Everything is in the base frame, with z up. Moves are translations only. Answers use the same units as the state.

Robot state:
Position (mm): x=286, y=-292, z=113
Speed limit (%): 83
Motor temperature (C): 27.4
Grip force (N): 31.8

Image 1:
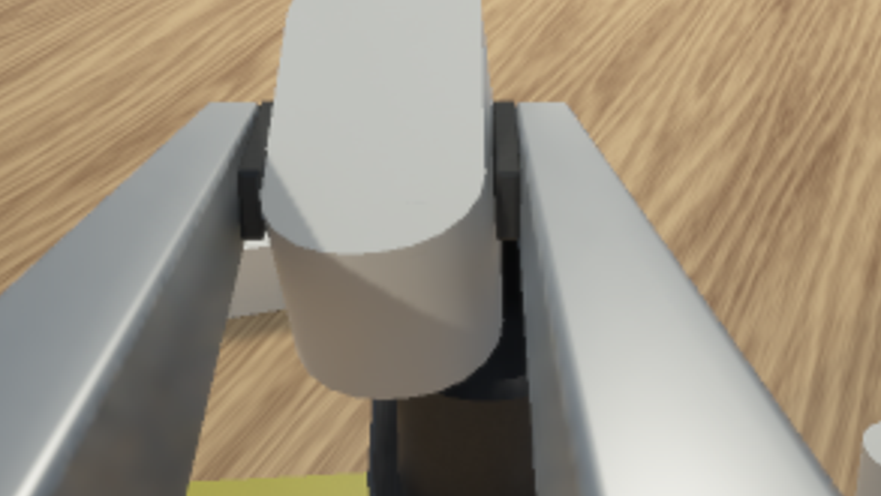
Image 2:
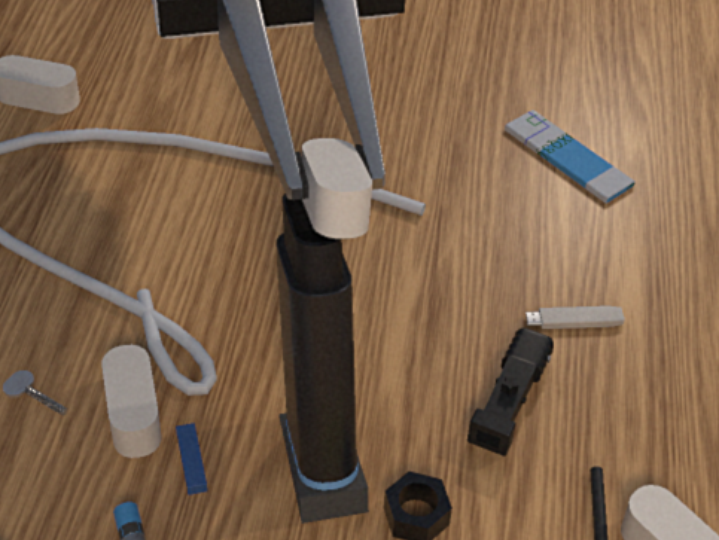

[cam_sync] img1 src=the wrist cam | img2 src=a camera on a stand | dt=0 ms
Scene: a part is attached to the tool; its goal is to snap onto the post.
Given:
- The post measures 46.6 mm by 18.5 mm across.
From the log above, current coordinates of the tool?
x=286, y=-292, z=113
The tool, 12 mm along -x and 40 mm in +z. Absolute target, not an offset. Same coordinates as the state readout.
x=274, y=-292, z=153
